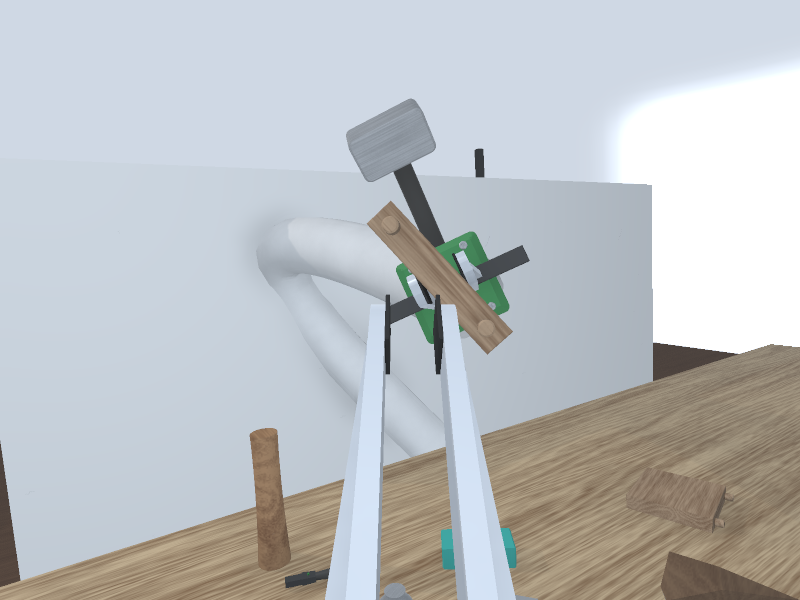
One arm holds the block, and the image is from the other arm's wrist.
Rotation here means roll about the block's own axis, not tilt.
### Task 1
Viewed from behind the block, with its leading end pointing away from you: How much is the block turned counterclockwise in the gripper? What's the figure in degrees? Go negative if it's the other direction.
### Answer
-18
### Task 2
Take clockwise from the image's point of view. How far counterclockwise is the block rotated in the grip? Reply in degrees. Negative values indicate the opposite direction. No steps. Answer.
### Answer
+18
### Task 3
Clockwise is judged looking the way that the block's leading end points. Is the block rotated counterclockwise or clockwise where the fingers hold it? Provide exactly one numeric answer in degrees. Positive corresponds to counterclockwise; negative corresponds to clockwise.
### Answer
-18
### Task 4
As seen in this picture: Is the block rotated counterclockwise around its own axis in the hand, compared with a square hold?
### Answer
Yes
